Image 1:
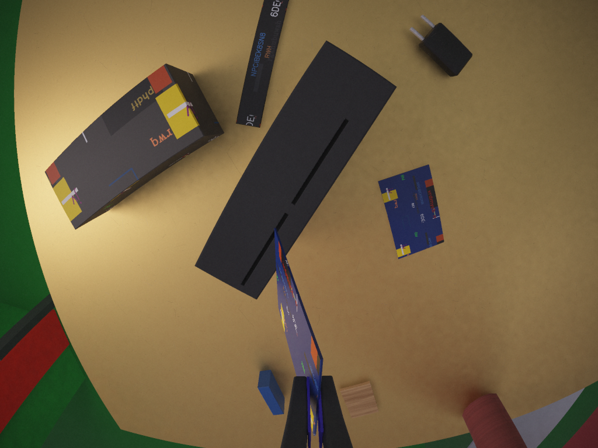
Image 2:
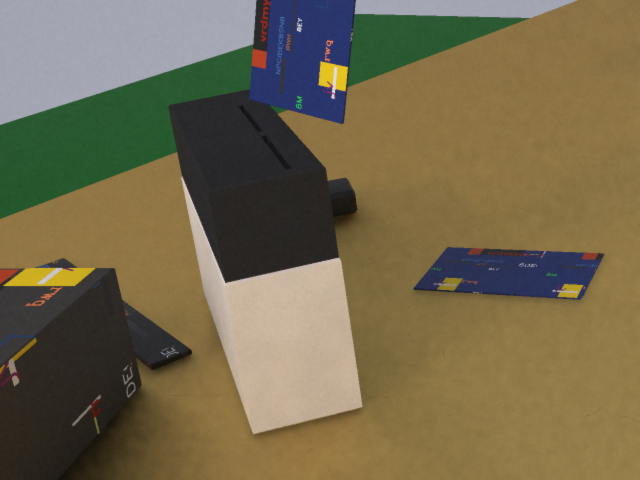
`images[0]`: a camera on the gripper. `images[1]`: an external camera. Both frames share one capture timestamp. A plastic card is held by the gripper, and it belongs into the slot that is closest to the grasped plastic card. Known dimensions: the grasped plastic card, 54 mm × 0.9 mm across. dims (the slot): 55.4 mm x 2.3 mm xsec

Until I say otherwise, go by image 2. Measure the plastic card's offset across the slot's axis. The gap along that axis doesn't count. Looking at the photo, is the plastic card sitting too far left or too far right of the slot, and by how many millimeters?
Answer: Too far right, 10.3 mm
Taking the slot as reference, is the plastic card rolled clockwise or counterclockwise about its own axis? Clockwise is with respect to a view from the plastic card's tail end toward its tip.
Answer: counterclockwise
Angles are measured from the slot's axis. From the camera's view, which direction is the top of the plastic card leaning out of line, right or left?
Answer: Right
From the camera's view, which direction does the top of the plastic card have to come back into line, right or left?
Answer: Left
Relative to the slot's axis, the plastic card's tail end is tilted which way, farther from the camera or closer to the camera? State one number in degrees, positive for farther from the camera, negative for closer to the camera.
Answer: 3.6
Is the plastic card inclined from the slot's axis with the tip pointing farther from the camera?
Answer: no
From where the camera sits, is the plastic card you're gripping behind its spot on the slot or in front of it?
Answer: Behind
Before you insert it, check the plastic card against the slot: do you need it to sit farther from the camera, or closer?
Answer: Closer
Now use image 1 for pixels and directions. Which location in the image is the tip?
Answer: (277, 270)
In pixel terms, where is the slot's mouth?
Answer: (263, 251)
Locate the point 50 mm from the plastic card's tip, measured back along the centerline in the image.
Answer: (295, 335)
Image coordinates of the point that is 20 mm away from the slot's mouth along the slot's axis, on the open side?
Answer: (259, 267)
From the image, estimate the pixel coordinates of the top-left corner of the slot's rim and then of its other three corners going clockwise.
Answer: (285, 213), (288, 215), (244, 285), (240, 284)
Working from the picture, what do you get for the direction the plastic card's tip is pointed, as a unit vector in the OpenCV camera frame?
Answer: [-0.22, -0.42, 0.88]
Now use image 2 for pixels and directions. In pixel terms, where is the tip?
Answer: (294, 111)
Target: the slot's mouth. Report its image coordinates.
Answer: (275, 150)
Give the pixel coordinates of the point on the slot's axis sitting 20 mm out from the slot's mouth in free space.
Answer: (267, 103)
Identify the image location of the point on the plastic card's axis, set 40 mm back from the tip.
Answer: (303, 11)
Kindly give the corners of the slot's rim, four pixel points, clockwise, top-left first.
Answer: (260, 135), (266, 134), (291, 168), (286, 169)
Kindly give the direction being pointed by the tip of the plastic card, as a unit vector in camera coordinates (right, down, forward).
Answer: [-0.09, 0.95, 0.29]
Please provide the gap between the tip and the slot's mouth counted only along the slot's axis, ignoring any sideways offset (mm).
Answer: 14.5 mm
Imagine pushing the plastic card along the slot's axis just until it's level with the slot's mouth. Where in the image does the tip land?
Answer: (300, 145)
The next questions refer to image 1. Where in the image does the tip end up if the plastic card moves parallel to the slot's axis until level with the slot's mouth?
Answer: (278, 259)
